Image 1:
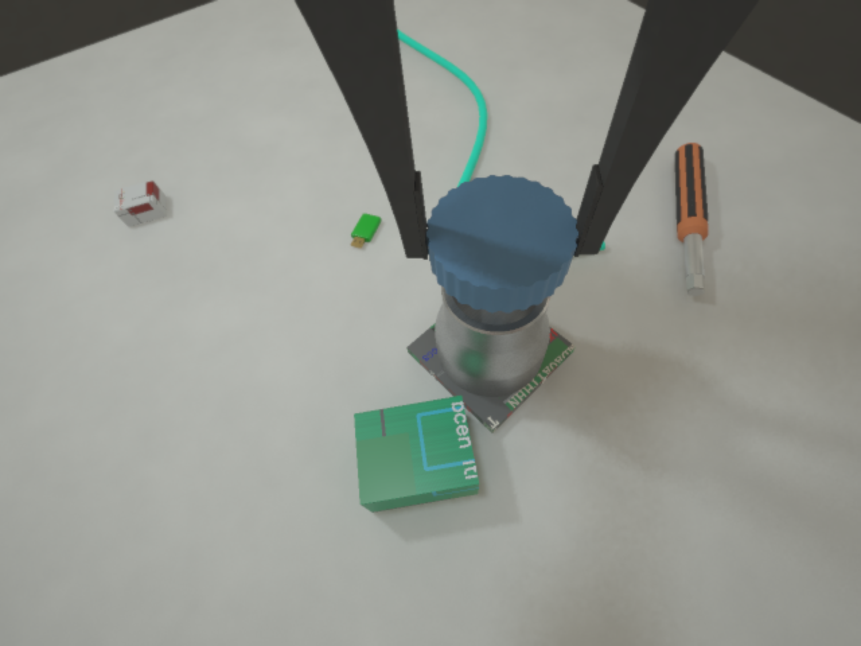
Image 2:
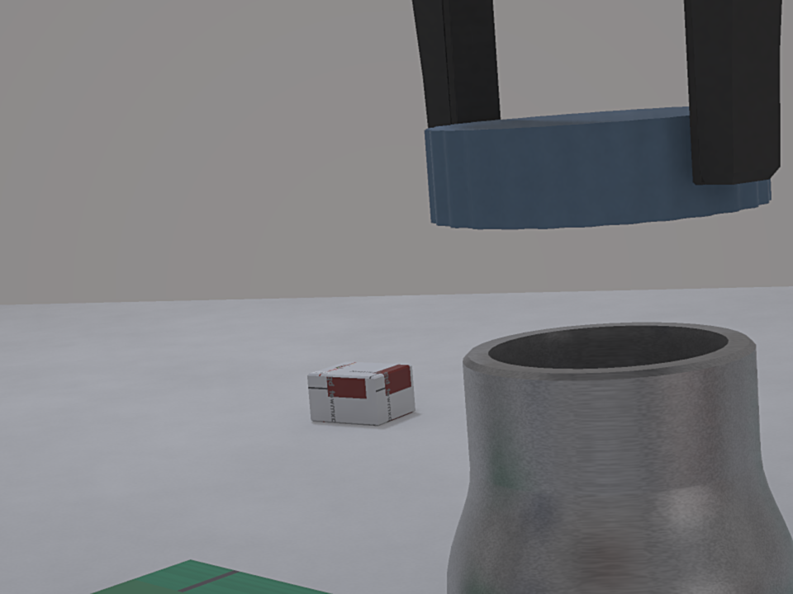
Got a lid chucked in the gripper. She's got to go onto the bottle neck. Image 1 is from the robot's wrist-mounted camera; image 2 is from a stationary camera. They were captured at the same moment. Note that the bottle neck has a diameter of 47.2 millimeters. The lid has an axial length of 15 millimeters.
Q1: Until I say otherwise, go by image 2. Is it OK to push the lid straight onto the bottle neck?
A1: Yes. It's lined up and straight, so guide it straight on.
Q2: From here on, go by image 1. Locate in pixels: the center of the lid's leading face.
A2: (498, 253)
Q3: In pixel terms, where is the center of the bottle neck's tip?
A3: (495, 285)
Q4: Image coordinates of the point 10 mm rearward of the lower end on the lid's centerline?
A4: (500, 236)
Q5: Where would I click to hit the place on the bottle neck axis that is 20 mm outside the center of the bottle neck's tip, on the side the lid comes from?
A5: (498, 257)
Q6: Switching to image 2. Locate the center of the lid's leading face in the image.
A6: (598, 209)
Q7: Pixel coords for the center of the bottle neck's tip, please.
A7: (607, 345)
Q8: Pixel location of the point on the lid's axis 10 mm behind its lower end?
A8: (595, 147)
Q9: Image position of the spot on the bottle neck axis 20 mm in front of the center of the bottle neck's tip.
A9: (600, 223)
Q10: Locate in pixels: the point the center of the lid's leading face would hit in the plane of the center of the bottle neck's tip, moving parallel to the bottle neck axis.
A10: (606, 345)
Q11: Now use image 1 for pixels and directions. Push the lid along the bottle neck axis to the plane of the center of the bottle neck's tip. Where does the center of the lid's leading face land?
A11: (495, 286)
